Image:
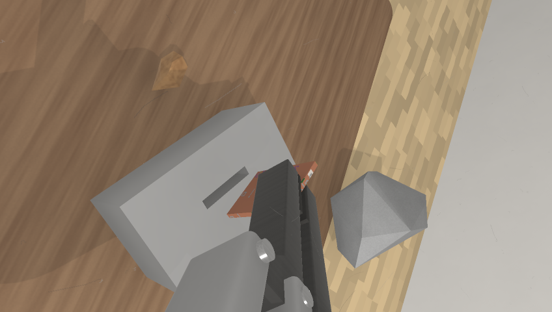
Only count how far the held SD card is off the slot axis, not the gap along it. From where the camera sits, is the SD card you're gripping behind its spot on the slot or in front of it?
In front

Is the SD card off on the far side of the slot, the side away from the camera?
No

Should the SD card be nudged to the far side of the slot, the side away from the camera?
Yes

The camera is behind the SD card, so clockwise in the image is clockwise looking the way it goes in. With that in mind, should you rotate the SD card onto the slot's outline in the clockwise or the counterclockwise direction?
Rotate it in the clockwise direction.

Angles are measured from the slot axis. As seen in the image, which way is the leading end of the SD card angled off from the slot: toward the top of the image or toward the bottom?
bottom

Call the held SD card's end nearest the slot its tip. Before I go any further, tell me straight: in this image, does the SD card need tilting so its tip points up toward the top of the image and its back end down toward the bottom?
Yes

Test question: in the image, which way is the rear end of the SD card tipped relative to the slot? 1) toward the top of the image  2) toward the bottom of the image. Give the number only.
1

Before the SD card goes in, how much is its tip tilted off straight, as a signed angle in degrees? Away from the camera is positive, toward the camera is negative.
-2.8°

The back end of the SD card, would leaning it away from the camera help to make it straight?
No

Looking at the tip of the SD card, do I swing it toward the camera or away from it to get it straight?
Away

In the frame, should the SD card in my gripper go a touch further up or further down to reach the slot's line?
up
